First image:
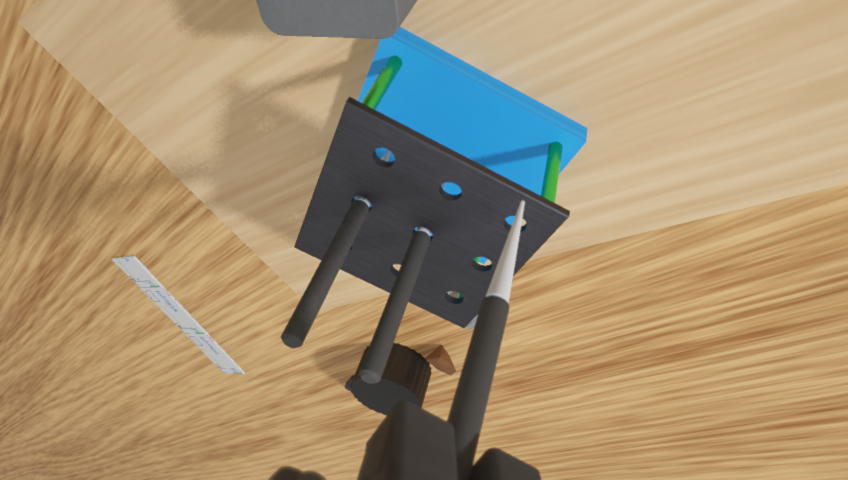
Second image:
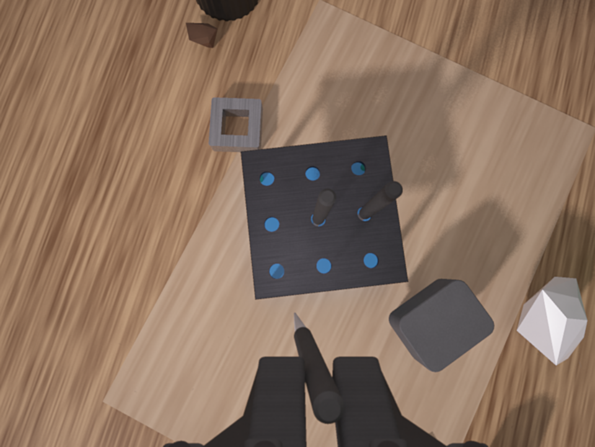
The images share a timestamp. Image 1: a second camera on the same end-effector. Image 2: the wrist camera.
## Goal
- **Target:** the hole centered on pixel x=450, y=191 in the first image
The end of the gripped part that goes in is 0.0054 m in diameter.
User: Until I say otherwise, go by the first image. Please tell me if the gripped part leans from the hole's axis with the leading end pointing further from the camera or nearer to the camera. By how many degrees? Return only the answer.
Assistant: 5° further

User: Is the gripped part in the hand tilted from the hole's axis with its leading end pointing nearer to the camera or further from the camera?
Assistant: Further

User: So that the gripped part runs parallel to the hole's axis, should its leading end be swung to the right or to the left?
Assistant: Left

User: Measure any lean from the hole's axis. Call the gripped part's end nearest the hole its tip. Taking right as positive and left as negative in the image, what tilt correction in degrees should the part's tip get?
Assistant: -2°

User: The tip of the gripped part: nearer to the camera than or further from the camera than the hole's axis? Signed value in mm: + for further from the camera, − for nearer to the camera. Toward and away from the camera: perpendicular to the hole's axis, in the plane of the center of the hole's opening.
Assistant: -14.8

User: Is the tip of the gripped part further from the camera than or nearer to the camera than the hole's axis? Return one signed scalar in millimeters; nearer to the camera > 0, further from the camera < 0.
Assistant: 14.8

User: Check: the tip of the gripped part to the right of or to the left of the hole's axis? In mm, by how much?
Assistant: 21.6 mm right

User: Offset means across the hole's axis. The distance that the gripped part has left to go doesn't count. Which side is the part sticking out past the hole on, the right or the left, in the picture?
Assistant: right
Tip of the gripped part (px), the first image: [522, 202]
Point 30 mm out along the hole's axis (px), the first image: [427, 258]
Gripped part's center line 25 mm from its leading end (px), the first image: [507, 258]
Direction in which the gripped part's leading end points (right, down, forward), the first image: [0.28, -0.61, 0.74]
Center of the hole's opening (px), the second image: [324, 265]
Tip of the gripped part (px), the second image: [294, 313]
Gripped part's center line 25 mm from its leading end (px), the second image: [299, 325]
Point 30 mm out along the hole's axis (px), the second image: [329, 265]
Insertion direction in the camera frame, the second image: [0.00, 0.12, 0.99]
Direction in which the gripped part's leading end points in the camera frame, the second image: [-0.07, 0.05, 1.00]
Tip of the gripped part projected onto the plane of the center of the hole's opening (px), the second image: [295, 310]
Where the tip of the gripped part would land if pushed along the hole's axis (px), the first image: [528, 173]
